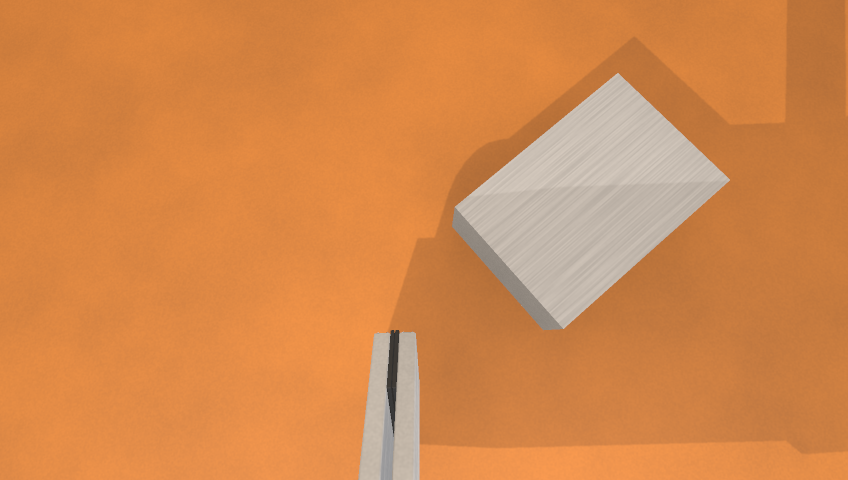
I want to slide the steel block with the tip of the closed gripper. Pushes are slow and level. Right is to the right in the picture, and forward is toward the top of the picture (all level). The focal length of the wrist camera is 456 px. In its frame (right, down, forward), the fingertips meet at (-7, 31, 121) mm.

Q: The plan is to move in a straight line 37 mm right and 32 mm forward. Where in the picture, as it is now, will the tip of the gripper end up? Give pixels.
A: (531, 238)

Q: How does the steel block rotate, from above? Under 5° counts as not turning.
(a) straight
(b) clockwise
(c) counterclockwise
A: a
